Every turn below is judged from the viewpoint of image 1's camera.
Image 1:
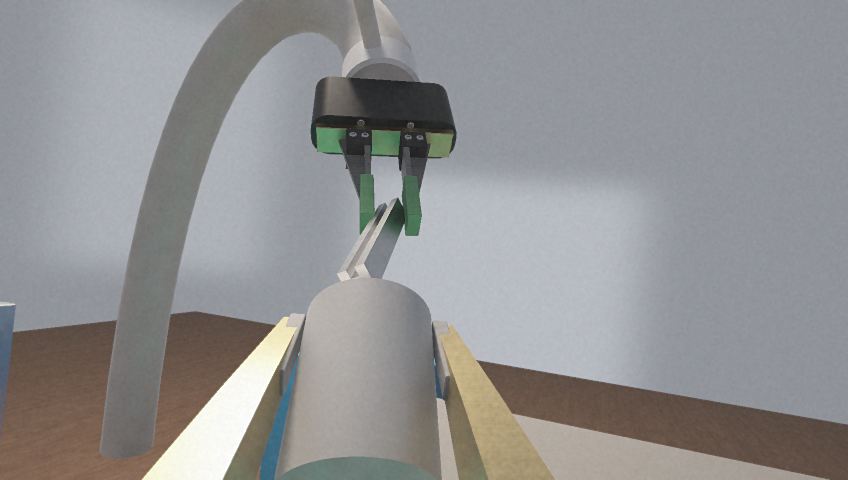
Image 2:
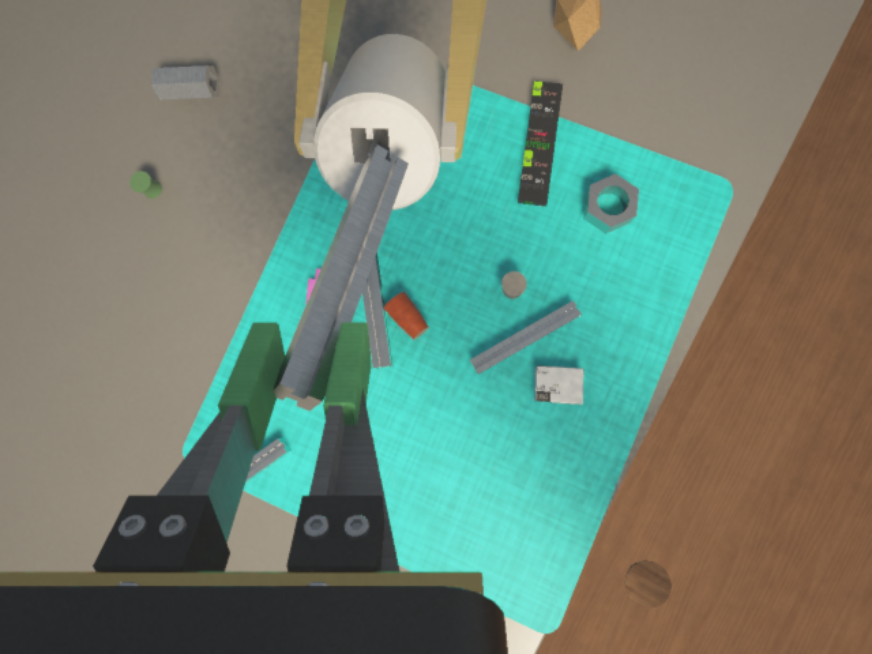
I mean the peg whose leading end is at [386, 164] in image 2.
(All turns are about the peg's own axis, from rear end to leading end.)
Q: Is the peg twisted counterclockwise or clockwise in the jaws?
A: Counterclockwise
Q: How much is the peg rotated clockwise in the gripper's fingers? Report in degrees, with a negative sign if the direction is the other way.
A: -29
